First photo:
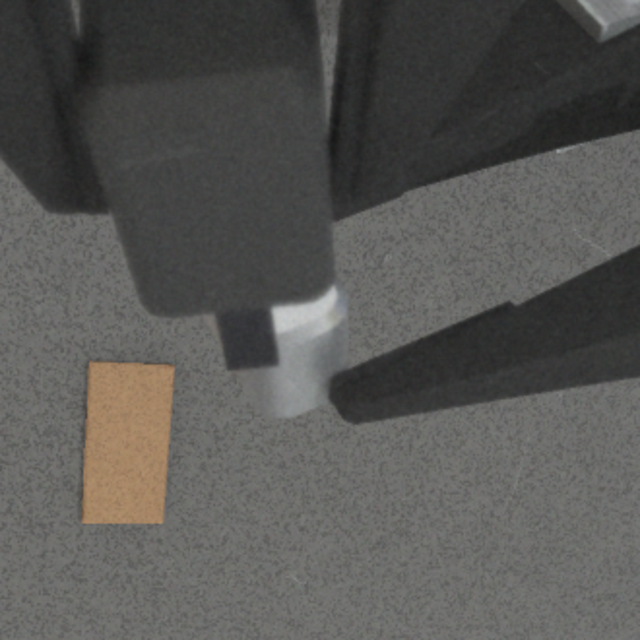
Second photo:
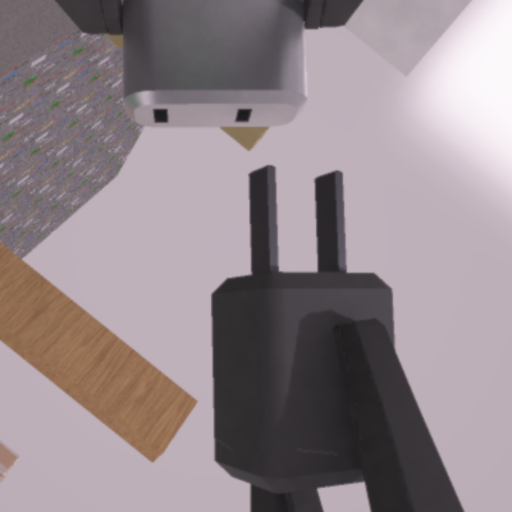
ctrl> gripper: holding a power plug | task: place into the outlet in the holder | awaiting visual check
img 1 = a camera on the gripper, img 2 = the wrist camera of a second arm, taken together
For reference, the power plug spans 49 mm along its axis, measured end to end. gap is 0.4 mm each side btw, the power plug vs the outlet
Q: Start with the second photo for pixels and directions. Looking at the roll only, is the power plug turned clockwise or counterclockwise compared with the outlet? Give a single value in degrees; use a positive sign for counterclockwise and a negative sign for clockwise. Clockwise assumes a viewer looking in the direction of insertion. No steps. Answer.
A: -22.8

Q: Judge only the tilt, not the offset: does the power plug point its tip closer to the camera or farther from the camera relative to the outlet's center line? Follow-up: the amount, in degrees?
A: closer, 1.4°

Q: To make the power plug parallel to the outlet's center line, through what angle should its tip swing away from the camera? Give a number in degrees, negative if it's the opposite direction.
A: 1.4

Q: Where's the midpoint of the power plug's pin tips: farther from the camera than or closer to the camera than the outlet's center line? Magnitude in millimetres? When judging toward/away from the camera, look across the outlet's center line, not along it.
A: farther, 9.3 mm

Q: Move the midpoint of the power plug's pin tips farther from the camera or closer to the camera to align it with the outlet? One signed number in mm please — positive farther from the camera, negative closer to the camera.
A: -9.3

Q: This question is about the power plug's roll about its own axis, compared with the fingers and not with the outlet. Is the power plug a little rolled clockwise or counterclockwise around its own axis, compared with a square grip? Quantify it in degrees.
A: clockwise, 0.2°

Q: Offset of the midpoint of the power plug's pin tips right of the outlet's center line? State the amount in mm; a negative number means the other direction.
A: 14.6
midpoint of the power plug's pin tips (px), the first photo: (250, 320)
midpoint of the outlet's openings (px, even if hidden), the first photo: (257, 244)
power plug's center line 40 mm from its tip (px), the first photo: (206, 73)
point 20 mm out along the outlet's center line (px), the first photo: (245, 137)
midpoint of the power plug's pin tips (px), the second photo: (295, 171)
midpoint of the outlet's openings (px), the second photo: (202, 115)
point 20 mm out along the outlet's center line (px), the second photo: (205, 244)
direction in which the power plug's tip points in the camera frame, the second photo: [-0.02, -0.99, 0.11]
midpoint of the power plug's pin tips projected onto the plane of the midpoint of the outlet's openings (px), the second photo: (294, 129)
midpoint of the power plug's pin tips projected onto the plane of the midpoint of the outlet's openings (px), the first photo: (255, 352)
